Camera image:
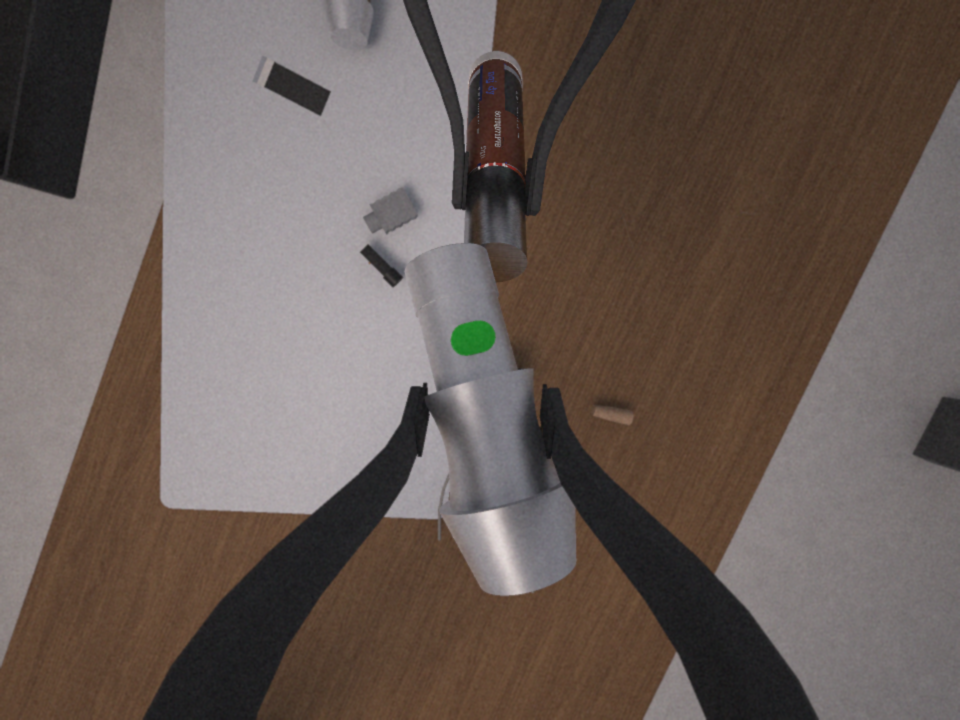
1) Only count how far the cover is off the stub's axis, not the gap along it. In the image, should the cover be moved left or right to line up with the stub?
Right
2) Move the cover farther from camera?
Yes
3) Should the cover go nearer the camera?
No
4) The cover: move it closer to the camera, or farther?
Farther
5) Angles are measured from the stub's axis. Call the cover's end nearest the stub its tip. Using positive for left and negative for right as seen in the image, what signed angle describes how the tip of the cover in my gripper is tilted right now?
16°
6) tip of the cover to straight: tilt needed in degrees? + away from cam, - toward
+16°
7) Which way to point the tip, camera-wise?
Away from the camera.
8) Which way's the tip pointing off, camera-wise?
Toward the camera.
